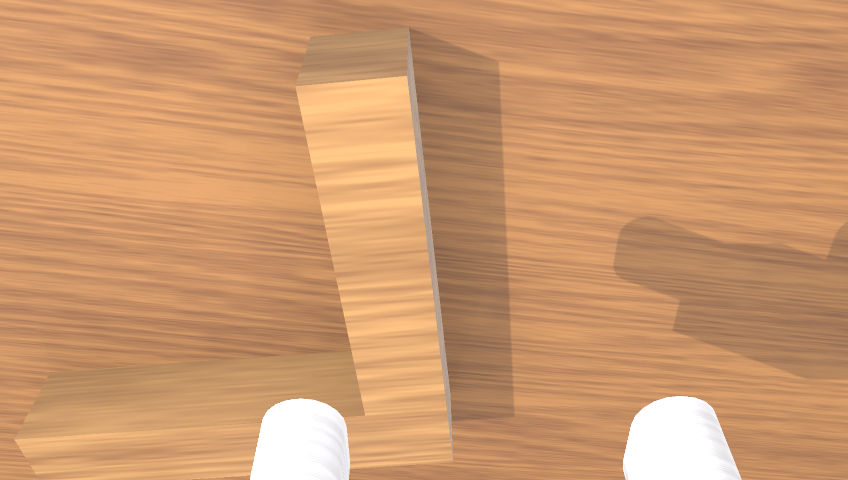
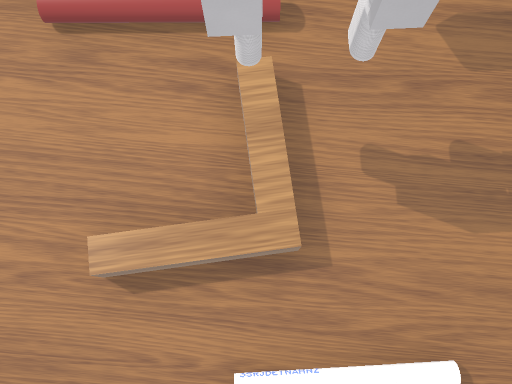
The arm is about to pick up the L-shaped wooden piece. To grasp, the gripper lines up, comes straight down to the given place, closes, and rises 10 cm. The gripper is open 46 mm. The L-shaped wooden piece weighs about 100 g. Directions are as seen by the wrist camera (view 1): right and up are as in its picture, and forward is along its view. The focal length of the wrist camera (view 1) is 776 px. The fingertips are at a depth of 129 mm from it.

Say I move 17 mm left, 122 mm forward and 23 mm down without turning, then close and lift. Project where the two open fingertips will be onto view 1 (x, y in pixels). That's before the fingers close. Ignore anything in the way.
(333, 416) and (476, 415)

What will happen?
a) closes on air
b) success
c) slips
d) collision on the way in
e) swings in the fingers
d

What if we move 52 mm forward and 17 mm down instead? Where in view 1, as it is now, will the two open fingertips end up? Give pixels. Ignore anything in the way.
(370, 459) and (568, 458)

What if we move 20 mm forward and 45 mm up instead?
(358, 179) and (599, 178)
